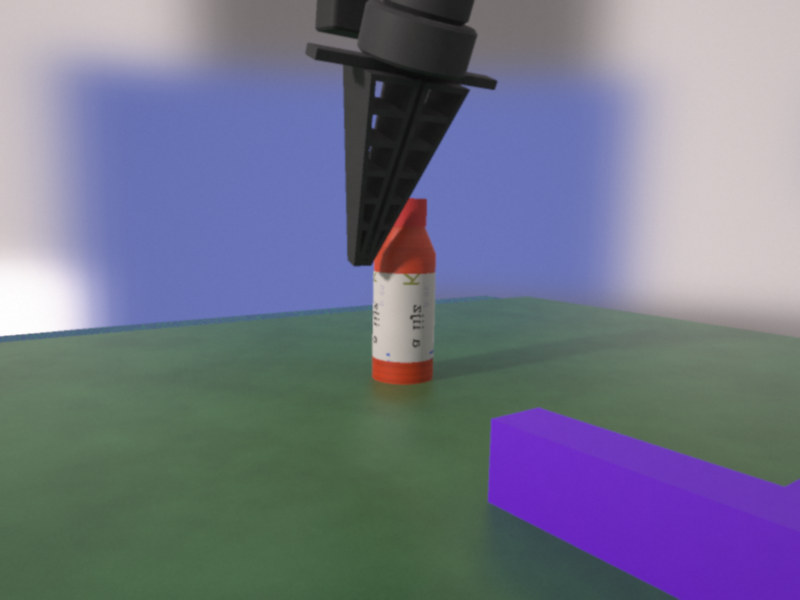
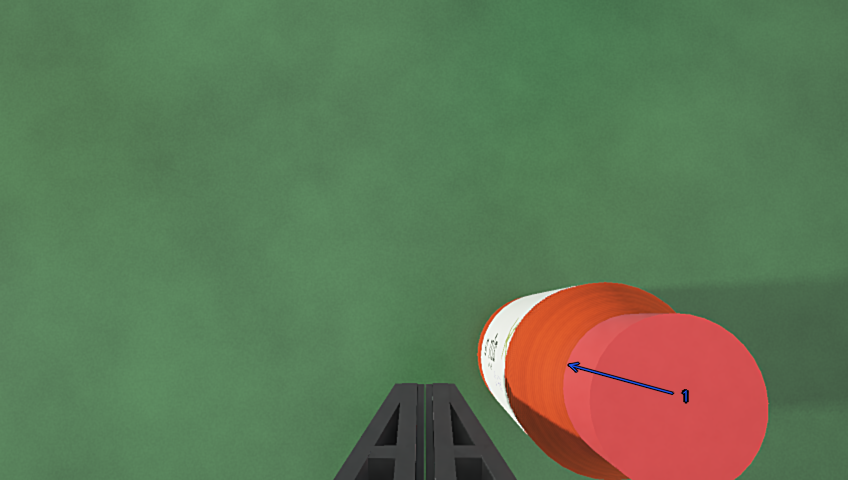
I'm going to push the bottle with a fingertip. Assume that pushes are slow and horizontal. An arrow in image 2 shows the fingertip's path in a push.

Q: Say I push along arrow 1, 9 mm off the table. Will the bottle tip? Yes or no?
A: No
